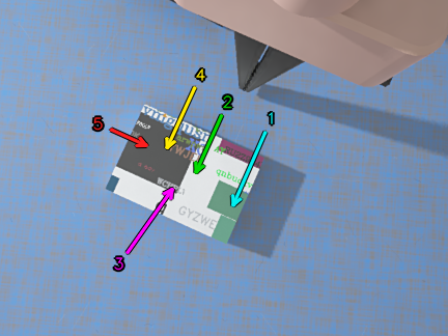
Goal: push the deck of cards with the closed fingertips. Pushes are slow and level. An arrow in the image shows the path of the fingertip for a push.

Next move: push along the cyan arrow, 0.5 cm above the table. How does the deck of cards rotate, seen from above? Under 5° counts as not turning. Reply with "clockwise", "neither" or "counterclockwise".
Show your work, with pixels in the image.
The push goes from (265, 132) to (233, 205).
In the image, it goes mostly down.
The center of mass is at (184, 174).
The push's line passes right of the center of mass.
Pushing down, right of the center of mass, turns it clockwise.
Answer: clockwise
